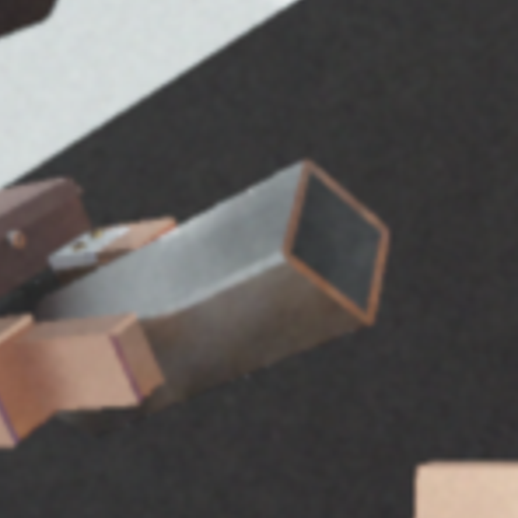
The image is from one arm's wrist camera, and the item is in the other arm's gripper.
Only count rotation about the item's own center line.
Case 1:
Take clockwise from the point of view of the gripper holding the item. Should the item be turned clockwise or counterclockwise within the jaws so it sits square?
counterclockwise
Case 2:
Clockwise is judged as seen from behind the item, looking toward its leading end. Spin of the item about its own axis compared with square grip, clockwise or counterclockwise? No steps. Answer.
clockwise
